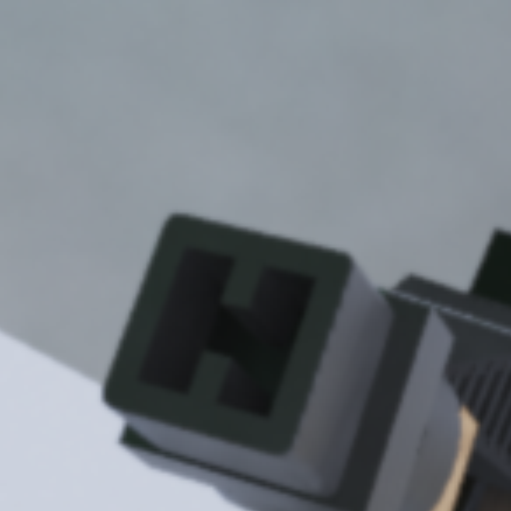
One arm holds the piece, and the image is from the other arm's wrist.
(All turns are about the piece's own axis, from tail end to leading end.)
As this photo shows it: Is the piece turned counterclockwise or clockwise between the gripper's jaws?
counterclockwise
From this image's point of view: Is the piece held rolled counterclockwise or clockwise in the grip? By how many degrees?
5° counterclockwise
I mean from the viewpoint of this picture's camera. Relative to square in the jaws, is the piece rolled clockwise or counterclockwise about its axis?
counterclockwise
